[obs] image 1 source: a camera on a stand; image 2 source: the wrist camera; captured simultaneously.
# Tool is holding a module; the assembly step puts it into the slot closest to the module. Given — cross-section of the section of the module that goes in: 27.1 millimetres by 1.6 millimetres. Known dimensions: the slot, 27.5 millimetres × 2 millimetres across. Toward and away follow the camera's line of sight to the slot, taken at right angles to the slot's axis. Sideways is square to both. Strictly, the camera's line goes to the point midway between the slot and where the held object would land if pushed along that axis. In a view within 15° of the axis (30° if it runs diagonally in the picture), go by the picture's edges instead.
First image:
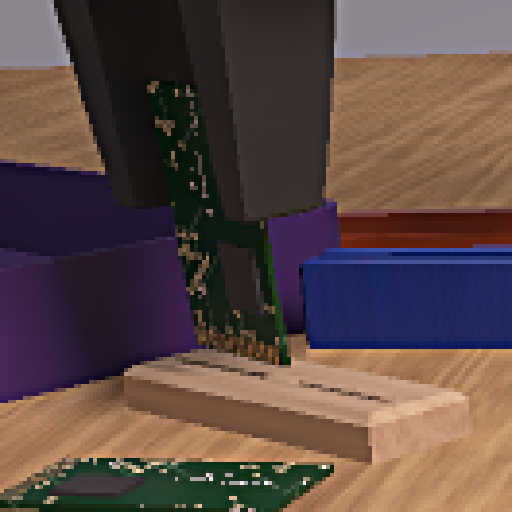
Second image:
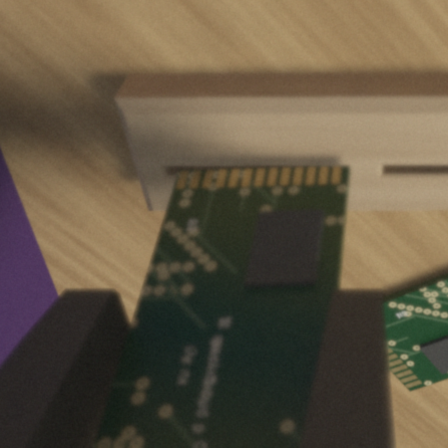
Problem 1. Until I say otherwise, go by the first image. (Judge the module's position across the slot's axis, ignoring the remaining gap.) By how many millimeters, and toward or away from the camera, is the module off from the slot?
1.5 mm toward the camera.
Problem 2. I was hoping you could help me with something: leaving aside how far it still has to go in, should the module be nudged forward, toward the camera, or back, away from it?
back
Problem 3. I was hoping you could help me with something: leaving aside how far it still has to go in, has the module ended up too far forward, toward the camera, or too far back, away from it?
forward
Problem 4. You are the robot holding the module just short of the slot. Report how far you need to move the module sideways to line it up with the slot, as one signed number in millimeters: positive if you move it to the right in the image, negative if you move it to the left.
-4.1 mm
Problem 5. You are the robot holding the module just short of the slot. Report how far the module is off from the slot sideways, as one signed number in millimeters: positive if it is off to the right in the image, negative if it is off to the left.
+4.1 mm
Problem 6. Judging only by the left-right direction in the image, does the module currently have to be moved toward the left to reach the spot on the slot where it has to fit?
Yes
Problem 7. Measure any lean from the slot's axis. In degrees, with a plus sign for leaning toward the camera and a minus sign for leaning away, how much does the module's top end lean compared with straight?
+6°
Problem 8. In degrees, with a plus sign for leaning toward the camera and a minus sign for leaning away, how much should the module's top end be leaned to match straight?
-6°
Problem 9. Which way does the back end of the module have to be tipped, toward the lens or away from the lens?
Away from the lens
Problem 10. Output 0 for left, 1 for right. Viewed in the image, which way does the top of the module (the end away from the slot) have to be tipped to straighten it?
1
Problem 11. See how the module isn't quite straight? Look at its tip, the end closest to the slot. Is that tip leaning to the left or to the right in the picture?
Right
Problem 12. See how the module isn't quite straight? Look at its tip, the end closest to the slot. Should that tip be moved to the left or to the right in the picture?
Left
